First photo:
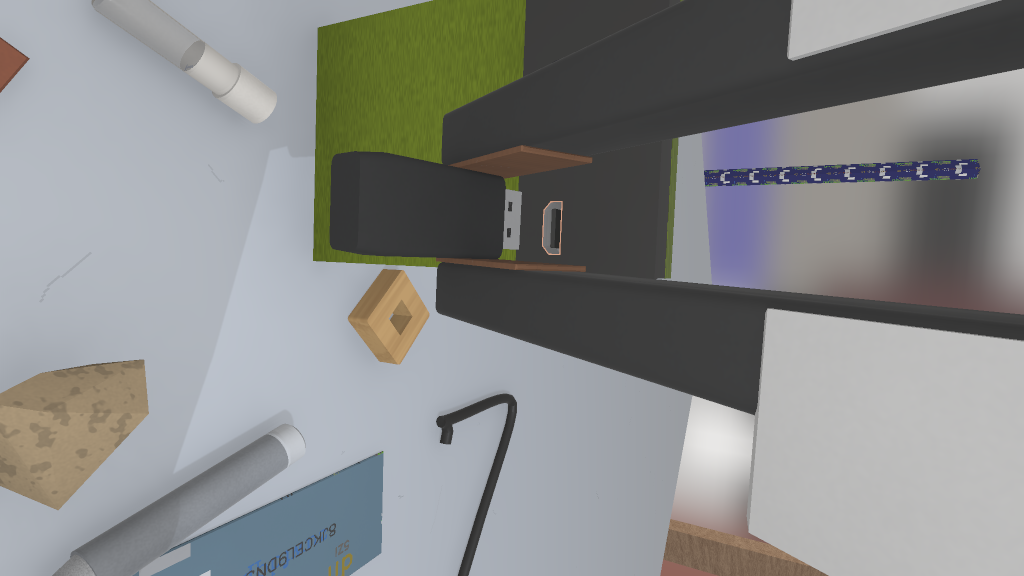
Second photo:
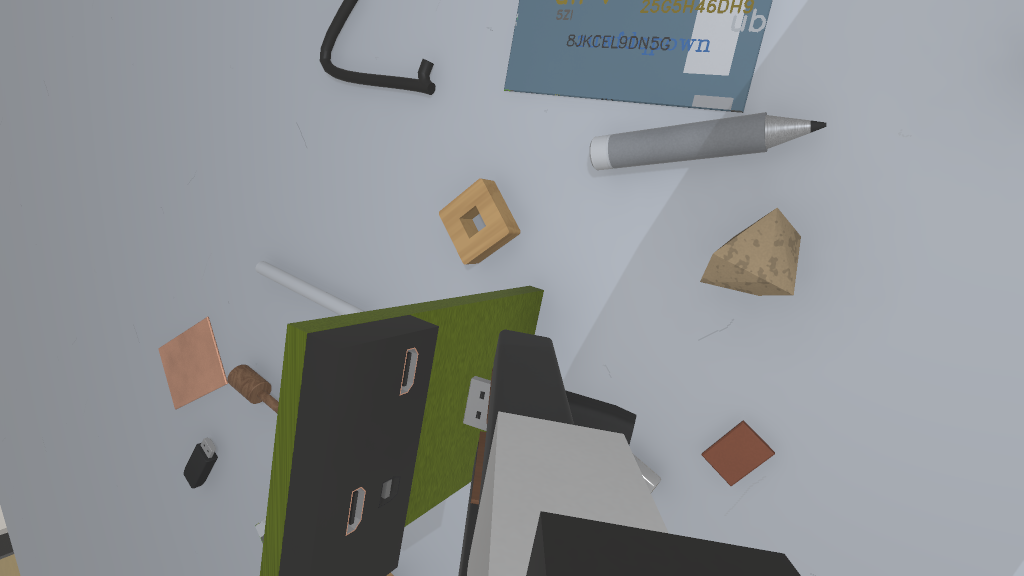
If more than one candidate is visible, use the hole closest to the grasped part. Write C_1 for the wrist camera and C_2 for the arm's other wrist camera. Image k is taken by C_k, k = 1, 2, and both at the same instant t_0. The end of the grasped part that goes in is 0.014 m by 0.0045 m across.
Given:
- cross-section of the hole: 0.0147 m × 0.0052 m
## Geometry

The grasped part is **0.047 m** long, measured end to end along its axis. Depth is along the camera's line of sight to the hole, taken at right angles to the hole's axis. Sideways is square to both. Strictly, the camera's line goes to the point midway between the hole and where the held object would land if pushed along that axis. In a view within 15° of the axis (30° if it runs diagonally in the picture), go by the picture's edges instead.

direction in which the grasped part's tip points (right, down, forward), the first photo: [0.66, -0.02, 0.75]
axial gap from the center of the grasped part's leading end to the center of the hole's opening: 23.7 mm
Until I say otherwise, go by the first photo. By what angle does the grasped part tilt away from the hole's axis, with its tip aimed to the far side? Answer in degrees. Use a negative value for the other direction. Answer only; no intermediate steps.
-13
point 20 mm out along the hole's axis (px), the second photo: (459, 393)
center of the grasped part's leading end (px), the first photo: (514, 221)
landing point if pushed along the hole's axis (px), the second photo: (409, 370)
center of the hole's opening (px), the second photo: (409, 370)
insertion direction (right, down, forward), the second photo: [-0.84, -0.27, 0.48]
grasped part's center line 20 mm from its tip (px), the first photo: (454, 214)
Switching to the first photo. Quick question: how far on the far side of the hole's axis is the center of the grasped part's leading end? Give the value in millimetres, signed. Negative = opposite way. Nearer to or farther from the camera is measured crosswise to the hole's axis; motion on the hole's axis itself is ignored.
0.0
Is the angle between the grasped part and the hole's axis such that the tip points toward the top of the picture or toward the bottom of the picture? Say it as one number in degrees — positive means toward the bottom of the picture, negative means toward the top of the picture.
-3
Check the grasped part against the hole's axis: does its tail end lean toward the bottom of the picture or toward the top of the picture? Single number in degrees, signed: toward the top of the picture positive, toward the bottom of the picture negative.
-3
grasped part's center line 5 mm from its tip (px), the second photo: (485, 403)
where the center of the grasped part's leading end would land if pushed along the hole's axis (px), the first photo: (552, 228)
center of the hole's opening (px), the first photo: (552, 228)
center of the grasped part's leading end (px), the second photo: (469, 398)
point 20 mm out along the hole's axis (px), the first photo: (520, 222)
